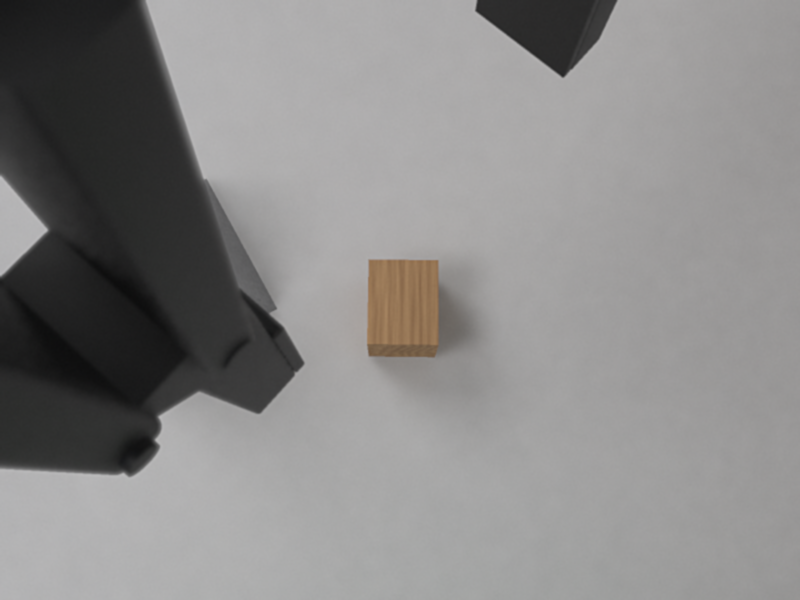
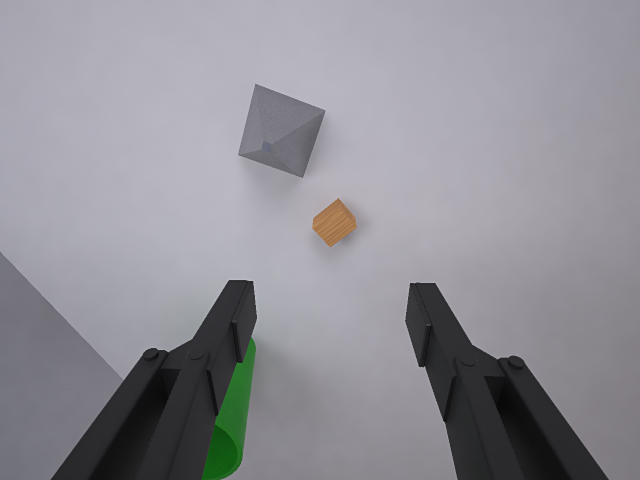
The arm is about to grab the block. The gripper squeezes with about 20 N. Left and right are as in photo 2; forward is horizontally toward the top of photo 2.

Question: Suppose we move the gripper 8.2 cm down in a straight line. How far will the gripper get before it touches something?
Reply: All the way
